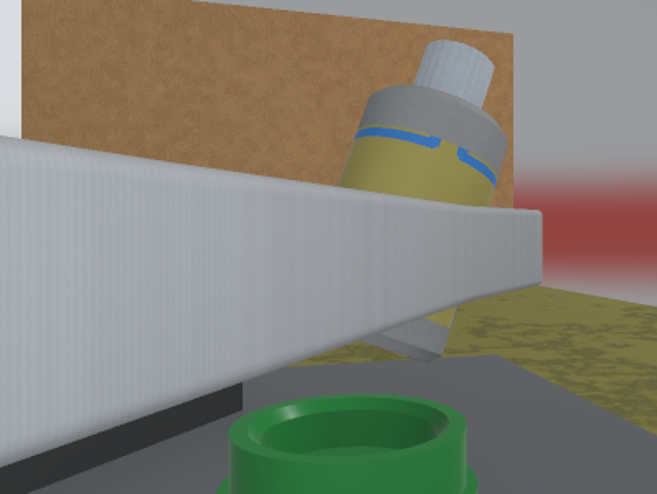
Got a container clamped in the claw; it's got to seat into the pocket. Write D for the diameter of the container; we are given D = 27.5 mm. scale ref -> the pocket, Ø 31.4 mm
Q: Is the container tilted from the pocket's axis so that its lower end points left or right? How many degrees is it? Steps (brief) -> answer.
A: Lower end at (364, 342)
50 mm back along its center line: (449, 89)
If it were straight, that would be at (364, 58)
The difference has a component of 88.6 px right
At about 5.44 px/mm, that's 88.6 / 5.44 = 16.3 mm
Its rear end leans asin(16.3 / 50) = 19° that way, so its lower end points left
So: Left, 19°
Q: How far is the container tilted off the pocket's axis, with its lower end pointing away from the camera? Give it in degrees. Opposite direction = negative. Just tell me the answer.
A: -10
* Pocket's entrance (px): (350, 422)
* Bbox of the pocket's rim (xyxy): [259, 399, 437, 451]
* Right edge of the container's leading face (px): (427, 363)
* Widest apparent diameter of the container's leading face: 134 px
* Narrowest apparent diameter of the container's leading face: 2 px
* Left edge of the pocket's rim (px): (260, 425)
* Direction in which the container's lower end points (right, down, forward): [-0.30, 0.93, -0.20]
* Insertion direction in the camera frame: [0.00, 1.00, 0.00]
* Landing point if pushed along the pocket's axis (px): (364, 425)
